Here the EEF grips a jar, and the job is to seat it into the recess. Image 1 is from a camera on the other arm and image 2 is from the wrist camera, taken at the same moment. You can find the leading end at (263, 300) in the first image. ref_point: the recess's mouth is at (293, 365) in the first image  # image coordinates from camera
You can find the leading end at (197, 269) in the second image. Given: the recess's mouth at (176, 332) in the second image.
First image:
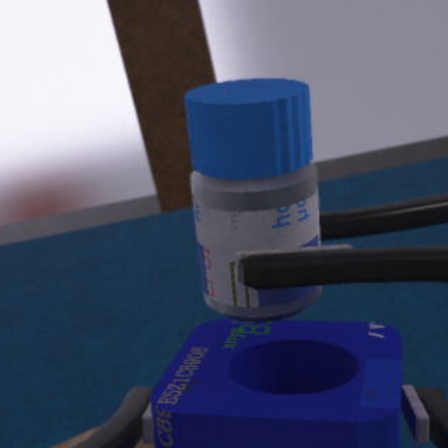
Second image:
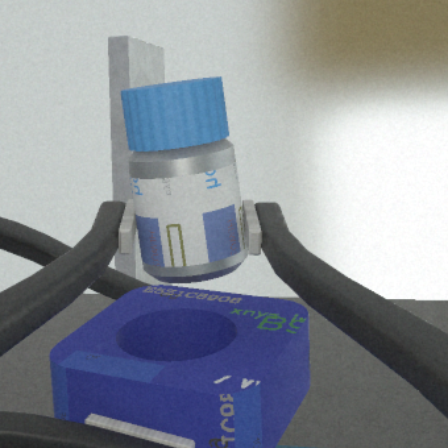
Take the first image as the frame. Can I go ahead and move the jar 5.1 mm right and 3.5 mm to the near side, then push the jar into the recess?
No. Tilt the jar's back end 2 deg right and 6 deg to the far side, pivoting on its leading end. Then make that move, and guide it straight in.
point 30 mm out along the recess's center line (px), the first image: (289, 207)
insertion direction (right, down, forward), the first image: [0.02, 0.95, 0.32]
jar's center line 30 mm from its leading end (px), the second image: (177, 125)
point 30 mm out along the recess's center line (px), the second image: (169, 188)
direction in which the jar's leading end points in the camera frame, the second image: [0.14, 0.99, 0.07]
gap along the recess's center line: 11.7 mm
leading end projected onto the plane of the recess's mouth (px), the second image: (199, 323)
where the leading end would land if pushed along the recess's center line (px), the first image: (265, 358)
